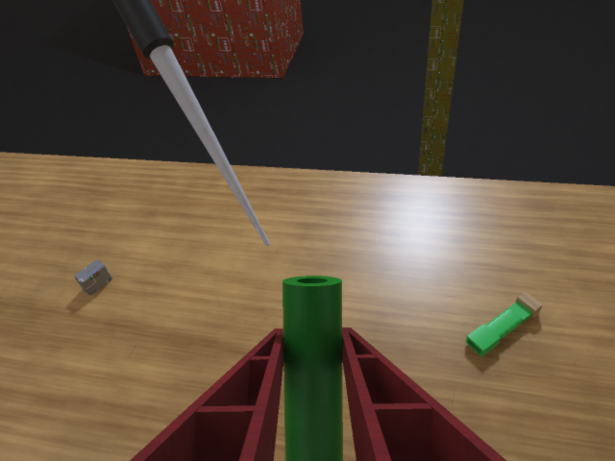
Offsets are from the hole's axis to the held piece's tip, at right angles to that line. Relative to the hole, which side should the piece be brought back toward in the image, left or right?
Right
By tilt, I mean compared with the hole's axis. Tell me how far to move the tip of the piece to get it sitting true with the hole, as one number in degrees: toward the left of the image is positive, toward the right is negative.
28.5°
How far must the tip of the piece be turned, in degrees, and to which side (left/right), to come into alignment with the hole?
28.5 degrees, left
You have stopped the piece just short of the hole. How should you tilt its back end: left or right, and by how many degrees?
Right, 28.5°
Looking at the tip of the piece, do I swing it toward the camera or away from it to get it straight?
Away
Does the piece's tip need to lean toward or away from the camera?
It needs to lean away from the camera.
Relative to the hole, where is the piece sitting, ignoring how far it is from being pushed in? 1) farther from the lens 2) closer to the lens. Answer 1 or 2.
2
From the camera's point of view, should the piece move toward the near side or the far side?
Toward the far side.
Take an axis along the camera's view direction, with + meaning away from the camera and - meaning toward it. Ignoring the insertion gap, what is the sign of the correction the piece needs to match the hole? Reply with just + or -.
+
